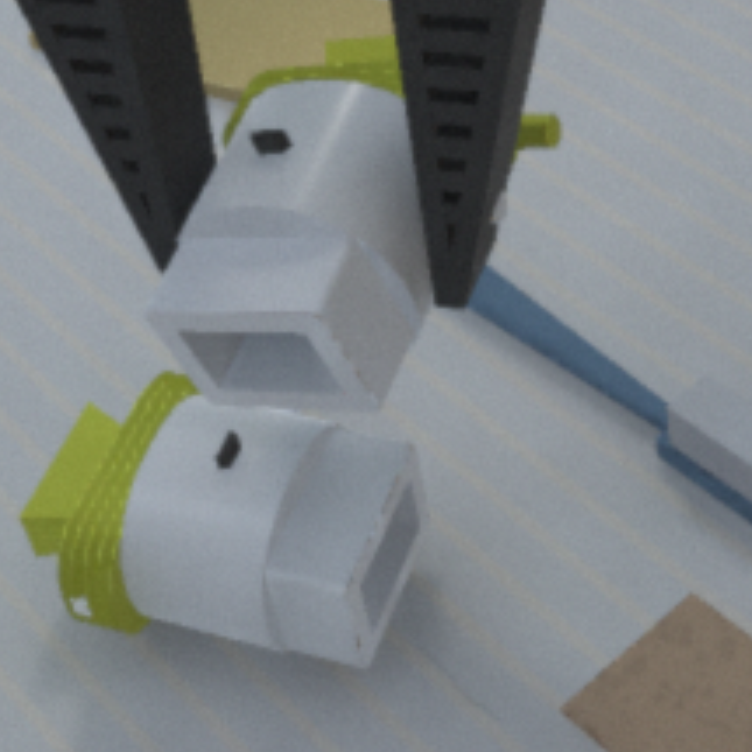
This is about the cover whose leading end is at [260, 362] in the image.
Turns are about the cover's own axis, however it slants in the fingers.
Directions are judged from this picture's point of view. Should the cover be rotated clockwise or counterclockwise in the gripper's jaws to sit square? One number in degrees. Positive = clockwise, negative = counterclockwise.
15
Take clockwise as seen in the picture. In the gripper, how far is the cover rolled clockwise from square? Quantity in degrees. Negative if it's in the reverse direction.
-15
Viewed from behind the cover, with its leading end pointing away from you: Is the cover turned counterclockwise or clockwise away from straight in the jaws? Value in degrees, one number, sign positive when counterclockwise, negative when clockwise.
-15
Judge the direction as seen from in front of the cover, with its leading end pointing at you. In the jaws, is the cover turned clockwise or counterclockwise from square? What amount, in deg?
Counterclockwise, 15°
